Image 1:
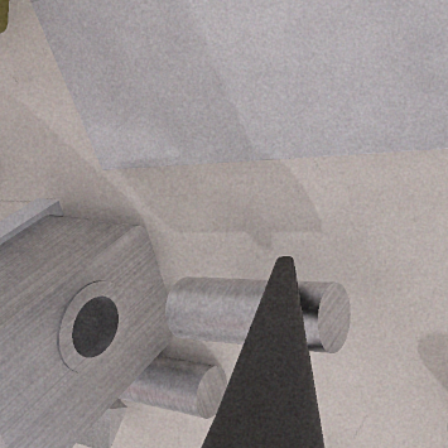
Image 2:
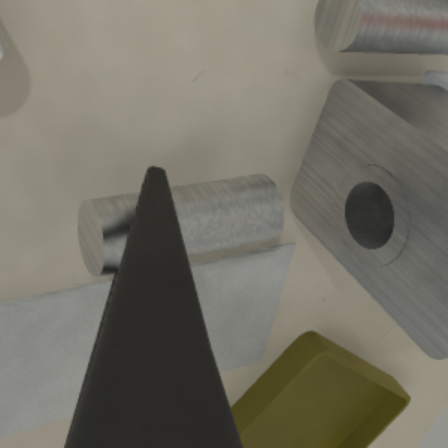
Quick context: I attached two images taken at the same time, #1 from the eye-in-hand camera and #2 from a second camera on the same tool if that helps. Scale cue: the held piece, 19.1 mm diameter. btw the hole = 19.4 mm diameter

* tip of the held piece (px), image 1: (186, 307)
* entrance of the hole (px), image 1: (96, 326)
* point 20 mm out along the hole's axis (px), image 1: (145, 337)
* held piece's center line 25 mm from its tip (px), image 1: (252, 311)
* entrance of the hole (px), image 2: (368, 215)
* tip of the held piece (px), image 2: (264, 207)
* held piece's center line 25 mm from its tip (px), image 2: (186, 221)
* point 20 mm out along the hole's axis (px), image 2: (315, 219)
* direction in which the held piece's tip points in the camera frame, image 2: [0.88, -0.07, 0.46]
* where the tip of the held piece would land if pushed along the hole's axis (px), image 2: (338, 202)
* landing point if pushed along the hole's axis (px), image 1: (117, 294)

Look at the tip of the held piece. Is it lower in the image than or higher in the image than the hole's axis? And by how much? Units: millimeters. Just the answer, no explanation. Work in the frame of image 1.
11.3 mm higher

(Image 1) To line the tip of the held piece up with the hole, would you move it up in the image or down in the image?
down

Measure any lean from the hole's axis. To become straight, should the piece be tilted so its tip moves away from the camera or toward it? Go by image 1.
It should be tilted so its tip moves toward the camera.

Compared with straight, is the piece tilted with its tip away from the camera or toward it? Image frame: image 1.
It's tilted with its tip away from the camera.

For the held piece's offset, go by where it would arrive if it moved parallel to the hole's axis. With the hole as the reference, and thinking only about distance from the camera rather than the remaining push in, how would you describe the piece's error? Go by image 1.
Further from the camera than the target

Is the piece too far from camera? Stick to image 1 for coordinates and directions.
Yes

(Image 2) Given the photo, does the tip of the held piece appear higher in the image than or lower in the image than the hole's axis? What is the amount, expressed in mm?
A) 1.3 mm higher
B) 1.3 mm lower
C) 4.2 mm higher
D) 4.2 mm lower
C
